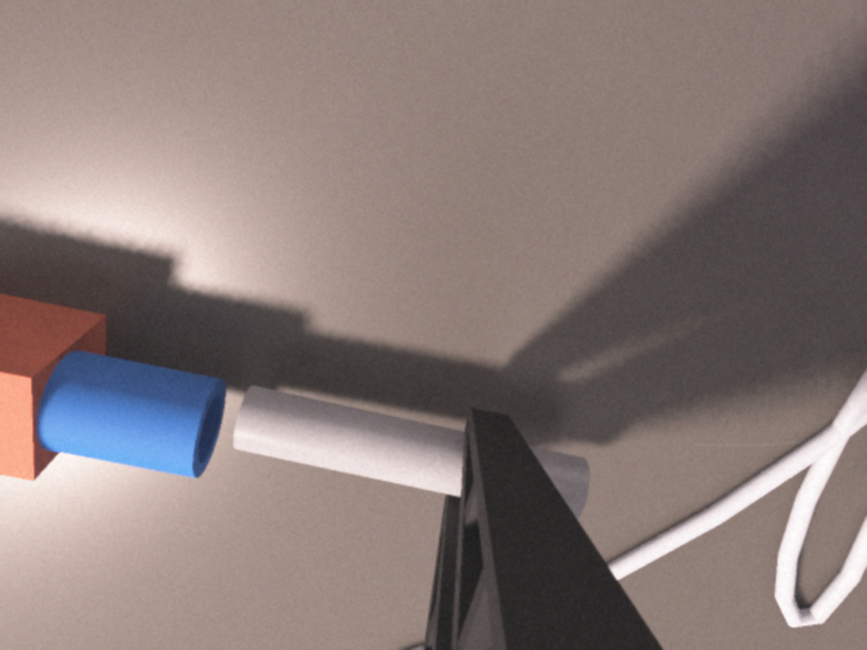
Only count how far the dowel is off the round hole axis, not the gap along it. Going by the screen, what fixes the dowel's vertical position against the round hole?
Bring it lower
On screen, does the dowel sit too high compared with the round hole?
Yes
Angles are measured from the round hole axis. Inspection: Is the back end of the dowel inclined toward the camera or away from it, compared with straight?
The back end is inclined 1.6° toward the camera.
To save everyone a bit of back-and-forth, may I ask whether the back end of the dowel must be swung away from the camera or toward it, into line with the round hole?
Away
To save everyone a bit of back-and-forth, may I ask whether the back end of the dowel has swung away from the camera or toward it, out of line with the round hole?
Toward
